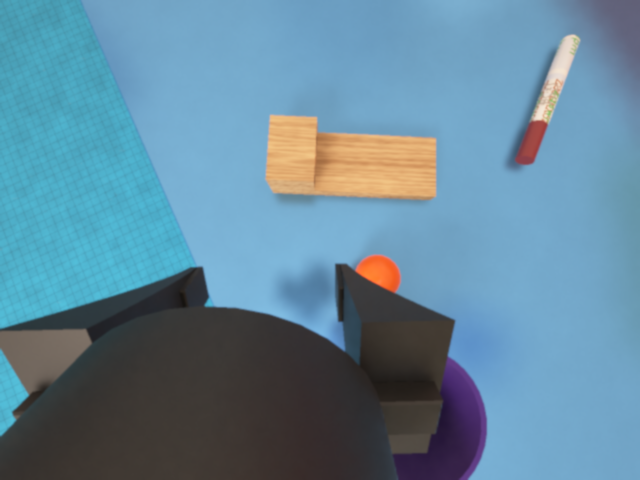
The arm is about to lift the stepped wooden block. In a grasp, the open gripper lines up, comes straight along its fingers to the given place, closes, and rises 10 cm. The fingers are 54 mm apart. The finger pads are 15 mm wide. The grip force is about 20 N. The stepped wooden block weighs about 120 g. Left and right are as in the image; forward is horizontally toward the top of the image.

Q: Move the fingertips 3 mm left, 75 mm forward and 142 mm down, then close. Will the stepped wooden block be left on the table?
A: Yes

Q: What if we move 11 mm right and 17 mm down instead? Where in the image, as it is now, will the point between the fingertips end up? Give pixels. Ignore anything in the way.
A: [299, 279]

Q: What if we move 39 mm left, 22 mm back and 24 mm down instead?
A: [198, 323]

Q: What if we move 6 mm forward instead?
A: [271, 266]

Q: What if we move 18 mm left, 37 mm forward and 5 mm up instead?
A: [227, 190]
